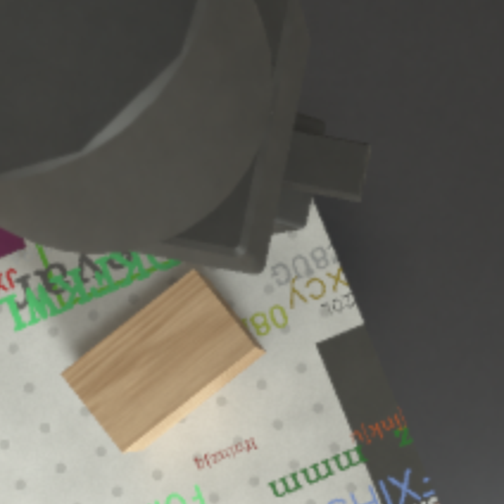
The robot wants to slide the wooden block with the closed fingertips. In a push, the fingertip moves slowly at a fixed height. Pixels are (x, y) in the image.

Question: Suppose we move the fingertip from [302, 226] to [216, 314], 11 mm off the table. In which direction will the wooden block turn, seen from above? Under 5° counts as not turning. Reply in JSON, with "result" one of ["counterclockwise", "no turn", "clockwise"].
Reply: {"result": "no turn"}
